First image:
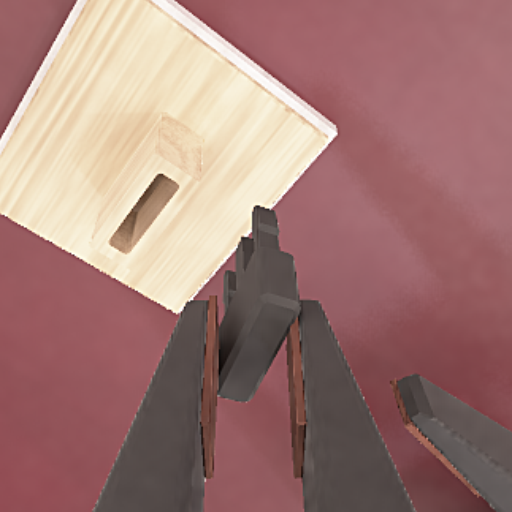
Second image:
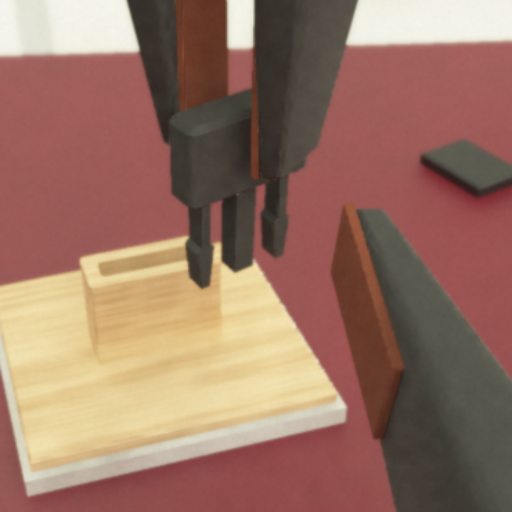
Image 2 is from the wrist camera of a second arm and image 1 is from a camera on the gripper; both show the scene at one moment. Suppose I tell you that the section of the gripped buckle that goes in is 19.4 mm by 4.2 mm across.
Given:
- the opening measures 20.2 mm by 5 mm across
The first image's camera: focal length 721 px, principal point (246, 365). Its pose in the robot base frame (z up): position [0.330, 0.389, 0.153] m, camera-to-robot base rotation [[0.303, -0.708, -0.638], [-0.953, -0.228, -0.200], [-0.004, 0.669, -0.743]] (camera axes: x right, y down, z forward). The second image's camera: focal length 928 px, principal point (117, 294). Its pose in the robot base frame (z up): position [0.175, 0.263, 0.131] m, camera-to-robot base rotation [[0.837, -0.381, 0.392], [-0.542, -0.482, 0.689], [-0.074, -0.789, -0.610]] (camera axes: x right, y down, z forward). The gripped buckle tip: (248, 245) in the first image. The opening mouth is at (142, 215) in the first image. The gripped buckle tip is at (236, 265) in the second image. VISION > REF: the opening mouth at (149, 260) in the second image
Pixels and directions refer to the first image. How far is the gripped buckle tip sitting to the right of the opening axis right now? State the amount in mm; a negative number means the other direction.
21.2

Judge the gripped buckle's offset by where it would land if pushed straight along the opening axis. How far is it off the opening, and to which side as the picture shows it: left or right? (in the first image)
21.2 mm to the right

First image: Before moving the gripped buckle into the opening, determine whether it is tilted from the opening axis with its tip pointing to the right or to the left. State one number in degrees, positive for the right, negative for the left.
-2

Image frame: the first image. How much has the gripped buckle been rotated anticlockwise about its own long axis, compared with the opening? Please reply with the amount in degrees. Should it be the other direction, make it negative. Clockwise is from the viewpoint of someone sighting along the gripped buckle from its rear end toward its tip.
16

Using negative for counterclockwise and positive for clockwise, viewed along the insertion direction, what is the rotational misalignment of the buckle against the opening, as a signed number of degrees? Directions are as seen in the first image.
-16°

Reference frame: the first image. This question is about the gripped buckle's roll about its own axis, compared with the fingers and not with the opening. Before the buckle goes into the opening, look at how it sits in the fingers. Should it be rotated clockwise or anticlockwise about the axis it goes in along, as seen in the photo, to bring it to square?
It should be rotated anticlockwise.

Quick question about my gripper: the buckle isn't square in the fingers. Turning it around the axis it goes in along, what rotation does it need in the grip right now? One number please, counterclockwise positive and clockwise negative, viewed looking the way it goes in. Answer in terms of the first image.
22°
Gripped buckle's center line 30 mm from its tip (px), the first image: (254, 347)
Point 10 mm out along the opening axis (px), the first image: (136, 242)
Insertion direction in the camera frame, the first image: [0.00, -0.67, 0.74]
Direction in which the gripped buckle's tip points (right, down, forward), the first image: [-0.03, -0.68, 0.73]
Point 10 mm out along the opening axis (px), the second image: (146, 216)
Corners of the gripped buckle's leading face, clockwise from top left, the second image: (188, 276), (269, 243), (284, 255), (201, 289)
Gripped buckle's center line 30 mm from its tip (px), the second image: (241, 112)
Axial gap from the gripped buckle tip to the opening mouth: 8.2 mm
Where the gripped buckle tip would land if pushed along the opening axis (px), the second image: (236, 302)
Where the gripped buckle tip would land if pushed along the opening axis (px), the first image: (248, 223)
